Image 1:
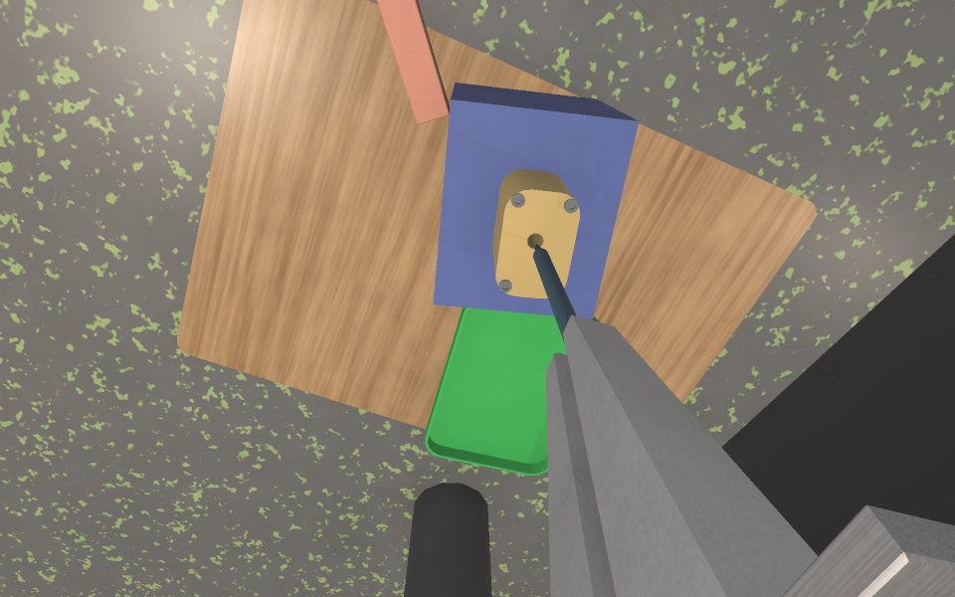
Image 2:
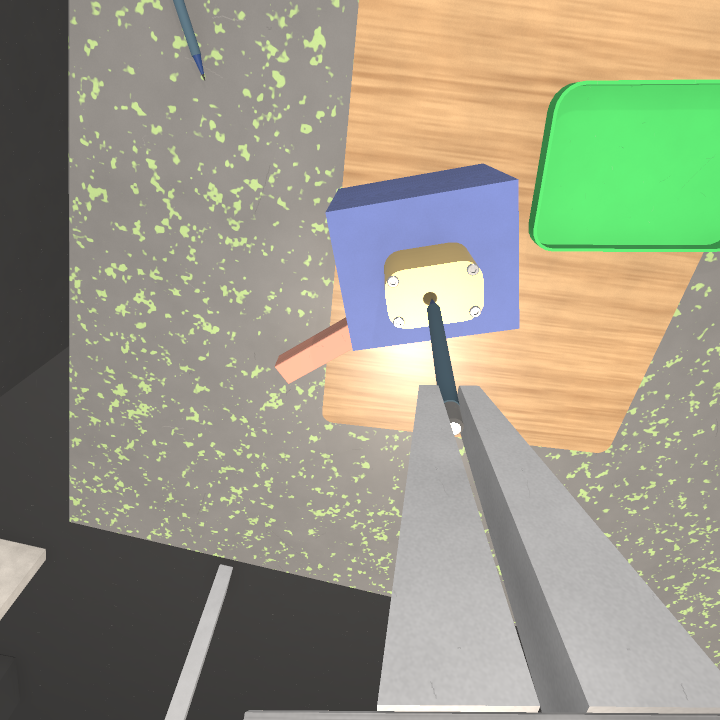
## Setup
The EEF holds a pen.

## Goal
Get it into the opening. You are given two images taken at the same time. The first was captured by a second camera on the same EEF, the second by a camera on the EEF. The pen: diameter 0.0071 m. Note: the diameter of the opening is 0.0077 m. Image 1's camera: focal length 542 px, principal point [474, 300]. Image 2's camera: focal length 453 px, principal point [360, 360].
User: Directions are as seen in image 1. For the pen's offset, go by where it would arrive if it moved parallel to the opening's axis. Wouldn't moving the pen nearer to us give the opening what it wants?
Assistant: Yes

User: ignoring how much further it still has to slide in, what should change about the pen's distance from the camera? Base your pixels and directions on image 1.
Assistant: make it closer

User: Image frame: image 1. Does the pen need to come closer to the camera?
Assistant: Yes.

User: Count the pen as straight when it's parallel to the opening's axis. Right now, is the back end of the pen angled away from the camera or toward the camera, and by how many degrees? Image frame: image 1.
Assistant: Toward the camera, 2 degrees
